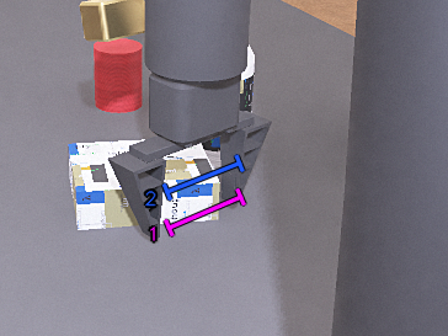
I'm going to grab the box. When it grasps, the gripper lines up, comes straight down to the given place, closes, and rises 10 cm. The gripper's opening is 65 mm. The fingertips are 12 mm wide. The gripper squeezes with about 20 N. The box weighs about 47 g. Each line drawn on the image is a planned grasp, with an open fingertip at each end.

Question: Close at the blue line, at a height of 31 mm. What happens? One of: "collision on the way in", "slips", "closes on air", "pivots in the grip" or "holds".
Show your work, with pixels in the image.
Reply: Open fingertips: (167, 191) and (239, 163)
Way in: clear.
Between the pads: nothing. They close 3 mm short of it.
Answer: closes on air
